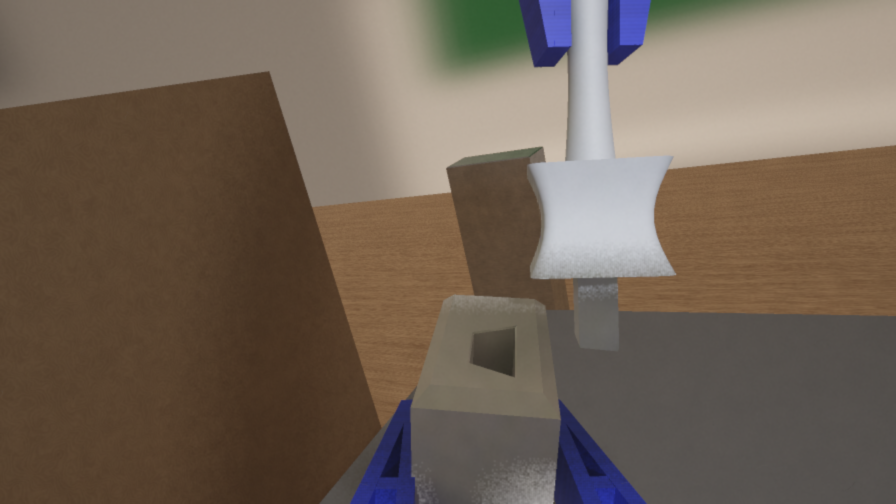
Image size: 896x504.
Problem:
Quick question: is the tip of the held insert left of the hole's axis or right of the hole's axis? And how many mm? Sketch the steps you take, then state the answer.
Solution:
Leading end at (594, 341), hole at (493, 347)
Gap along the axis ≈ 1.6 mm
Pushed straight in, it lands at (593, 350)
Its miss has a component of 100.0 px right
Scale that way ≈ 6.57 px/mm
Offset = 100.0 / 6.57 = 15.2 mm
Final answer: Right, 15.2 mm
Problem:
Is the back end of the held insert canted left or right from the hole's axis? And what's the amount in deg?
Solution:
Left, 6°
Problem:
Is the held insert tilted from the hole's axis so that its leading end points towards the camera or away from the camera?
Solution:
Towards
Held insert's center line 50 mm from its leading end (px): (585, 9)
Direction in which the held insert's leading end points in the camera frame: [0.04, 1.00, 0.05]
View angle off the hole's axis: 61°
